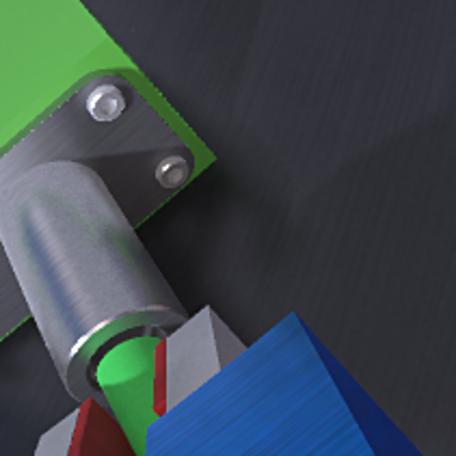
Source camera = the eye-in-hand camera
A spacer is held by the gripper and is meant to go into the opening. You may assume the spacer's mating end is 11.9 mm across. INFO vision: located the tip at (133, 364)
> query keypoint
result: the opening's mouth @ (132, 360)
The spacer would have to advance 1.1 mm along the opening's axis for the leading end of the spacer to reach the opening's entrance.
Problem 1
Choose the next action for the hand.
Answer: It's lined up and straight, so guide it straight in.
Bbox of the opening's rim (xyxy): [91, 329, 172, 390]
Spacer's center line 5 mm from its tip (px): (146, 387)
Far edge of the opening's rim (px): (144, 382)
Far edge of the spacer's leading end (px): (143, 383)
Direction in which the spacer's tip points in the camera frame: [-0.40, -0.45, 0.80]
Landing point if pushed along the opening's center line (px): (130, 359)
